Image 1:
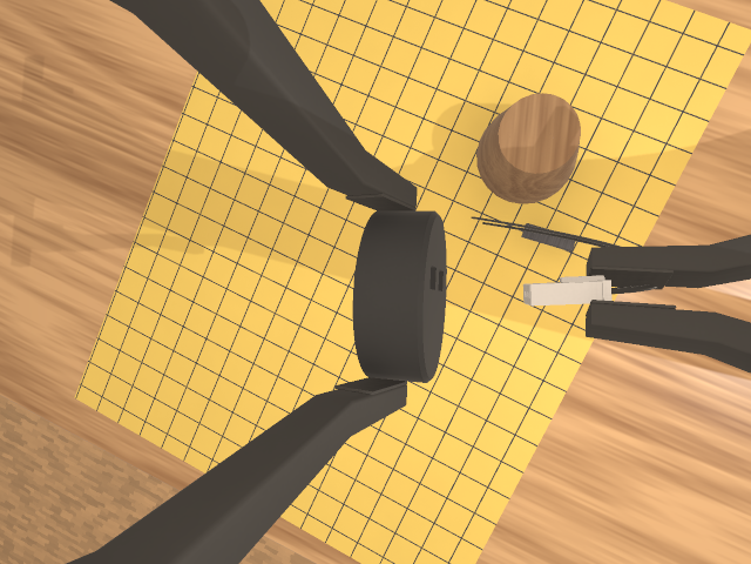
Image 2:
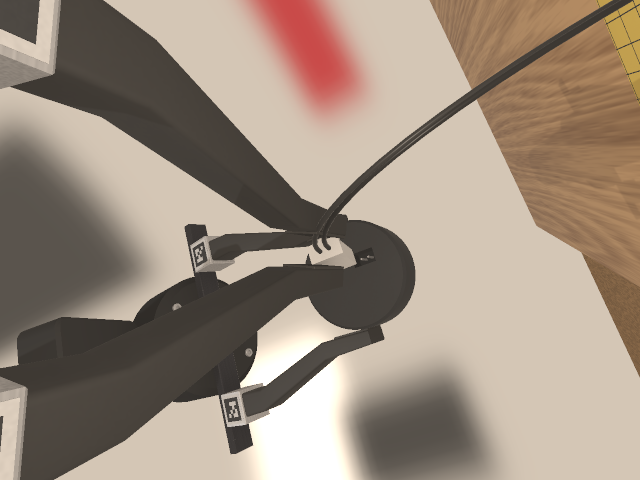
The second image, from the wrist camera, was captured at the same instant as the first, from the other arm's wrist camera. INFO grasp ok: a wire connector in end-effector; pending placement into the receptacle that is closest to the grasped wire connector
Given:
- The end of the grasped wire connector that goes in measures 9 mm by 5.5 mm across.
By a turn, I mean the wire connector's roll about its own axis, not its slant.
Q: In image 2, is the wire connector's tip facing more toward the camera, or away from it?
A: away
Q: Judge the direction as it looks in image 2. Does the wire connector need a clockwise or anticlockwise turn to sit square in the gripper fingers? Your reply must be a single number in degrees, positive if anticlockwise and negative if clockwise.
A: -25
